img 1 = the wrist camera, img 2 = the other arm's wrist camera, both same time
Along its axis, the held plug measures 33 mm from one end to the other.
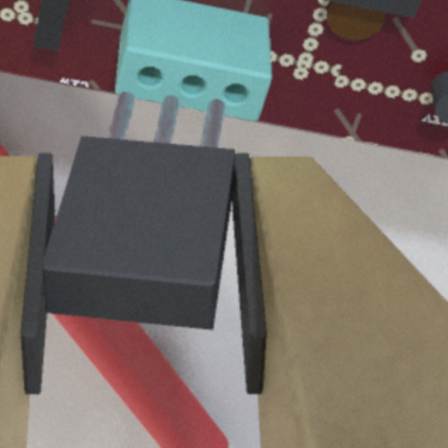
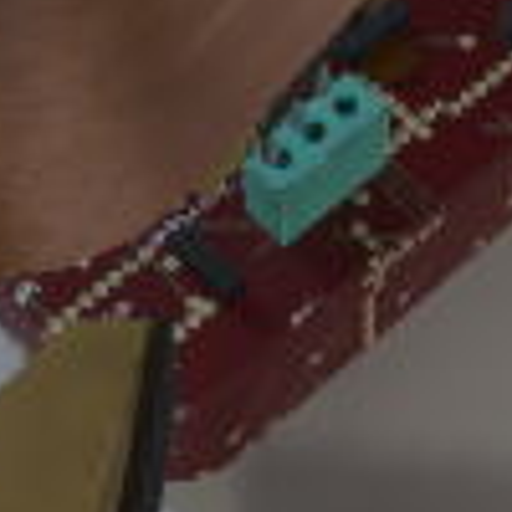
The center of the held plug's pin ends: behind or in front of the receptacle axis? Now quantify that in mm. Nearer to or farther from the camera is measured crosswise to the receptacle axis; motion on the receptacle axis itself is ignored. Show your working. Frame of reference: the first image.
The first image: leading end at (171, 102), receptacle at (192, 86)
The second image: leading end at (296, 123), receptacle at (315, 131)
Let g be the gap along the axis, d the offset away from the first image's camera, and s the offset to the right in the first image
s ≈ -2.4 mm
In the first image it looks 1.9 mm out along the axis: 0.58 g + 0.82 d + 0.01 s = 1.9
In the second image it looks 1.0 mm out along the axis: 0.52 g - 0.53 d + 0.66 s = 1.0
Solving: g = 4.3 mm, d = -0.7 mm
=> in front, 0.7 mm
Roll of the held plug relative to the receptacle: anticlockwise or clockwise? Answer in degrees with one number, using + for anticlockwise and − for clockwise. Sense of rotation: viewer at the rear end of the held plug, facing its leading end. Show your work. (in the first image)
Across its leading end, its midline runs from (118, 98) to (224, 106)
Matched to the receptacle, that would run from (119, 89) to (223, 115)
So it's rolled about 12° anticlockwise
=> 12
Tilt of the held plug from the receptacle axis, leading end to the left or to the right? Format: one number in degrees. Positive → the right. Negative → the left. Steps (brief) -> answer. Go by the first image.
Leading end at (171, 102)
30 mm back along its center line: (131, 281)
If it were straight, that would be at (163, 287)
The difference has a component of 32.1 px to the left
At about 10.53 px/mm, that's 32.1 / 10.53 = 3.0 mm
Its rear end leans asin(3.0 / 30) = 6° that way, so its leading end points to the right
=> 6
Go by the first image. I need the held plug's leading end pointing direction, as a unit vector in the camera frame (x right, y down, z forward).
[0.14, -0.55, 0.82]
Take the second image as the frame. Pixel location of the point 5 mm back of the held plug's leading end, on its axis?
(292, 102)
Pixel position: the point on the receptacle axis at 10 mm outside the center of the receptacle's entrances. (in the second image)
(312, 83)
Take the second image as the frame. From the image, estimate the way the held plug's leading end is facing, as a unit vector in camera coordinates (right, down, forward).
[0.05, 0.42, 0.91]
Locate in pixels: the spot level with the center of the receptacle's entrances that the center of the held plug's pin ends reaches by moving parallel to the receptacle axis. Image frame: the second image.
(298, 142)
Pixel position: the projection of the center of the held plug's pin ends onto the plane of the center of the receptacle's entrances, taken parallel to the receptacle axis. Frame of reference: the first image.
(172, 81)
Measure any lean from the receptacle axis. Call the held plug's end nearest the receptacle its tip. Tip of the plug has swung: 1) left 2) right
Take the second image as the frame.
2
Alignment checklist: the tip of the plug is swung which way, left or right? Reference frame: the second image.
right
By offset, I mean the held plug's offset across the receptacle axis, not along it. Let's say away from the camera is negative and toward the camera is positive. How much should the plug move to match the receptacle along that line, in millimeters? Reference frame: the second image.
-1.4 mm
